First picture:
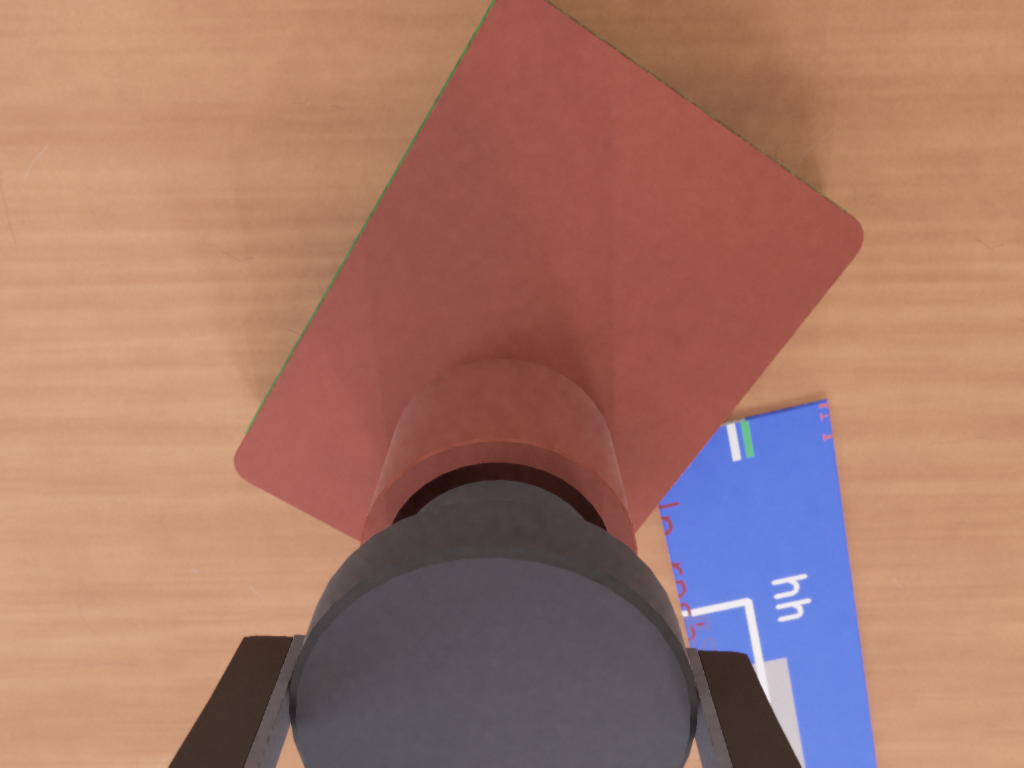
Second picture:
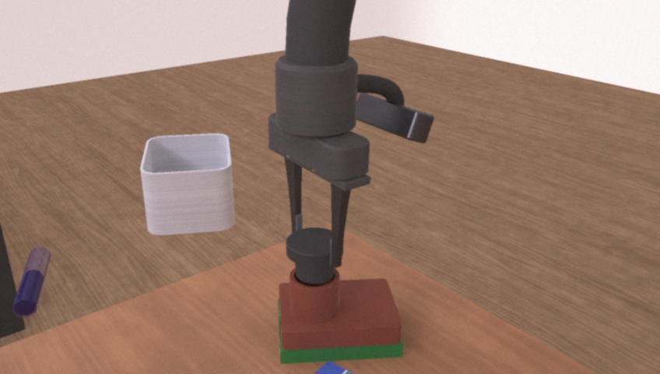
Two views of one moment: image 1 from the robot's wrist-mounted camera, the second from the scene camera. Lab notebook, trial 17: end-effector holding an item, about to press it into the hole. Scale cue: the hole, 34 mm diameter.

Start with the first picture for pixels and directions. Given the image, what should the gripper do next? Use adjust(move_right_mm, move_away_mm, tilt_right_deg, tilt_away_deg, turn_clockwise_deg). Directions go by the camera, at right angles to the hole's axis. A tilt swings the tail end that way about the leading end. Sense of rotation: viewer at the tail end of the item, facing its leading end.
adjust(-0.1, 0.0, 0, 0, 0)
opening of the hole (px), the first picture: (498, 565)
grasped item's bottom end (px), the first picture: (498, 572)
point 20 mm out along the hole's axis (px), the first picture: (495, 653)
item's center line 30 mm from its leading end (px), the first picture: (493, 721)
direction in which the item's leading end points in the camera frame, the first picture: [0.01, -0.36, 0.93]
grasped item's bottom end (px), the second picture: (314, 273)
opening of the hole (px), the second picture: (314, 275)
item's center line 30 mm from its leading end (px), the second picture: (314, 241)
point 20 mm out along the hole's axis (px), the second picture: (314, 254)
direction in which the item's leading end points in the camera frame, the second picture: [-0.01, 0.91, 0.41]
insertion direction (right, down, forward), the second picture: [-0.01, 0.91, 0.41]
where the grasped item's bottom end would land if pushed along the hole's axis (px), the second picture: (314, 275)
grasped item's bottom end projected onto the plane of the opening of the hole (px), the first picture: (498, 565)
